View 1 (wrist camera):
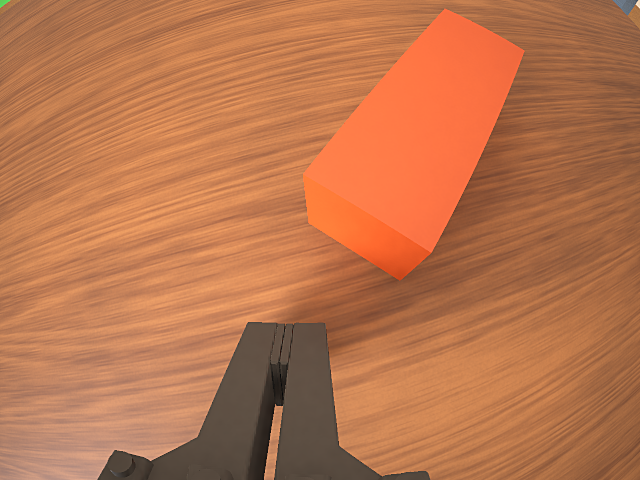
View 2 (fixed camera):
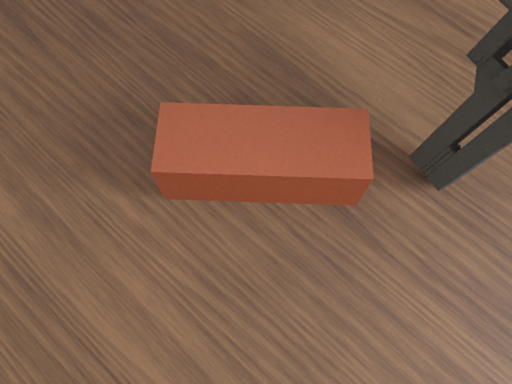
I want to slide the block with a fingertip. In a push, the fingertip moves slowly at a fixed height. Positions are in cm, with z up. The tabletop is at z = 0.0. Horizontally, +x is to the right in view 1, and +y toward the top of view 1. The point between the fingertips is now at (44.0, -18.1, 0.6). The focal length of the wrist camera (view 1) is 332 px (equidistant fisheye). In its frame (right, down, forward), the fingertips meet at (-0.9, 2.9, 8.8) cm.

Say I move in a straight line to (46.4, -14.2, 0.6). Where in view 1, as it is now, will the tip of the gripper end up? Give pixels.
(368, 213)

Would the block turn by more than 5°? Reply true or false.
false

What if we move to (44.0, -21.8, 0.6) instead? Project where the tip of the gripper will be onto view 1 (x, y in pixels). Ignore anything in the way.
(287, 472)
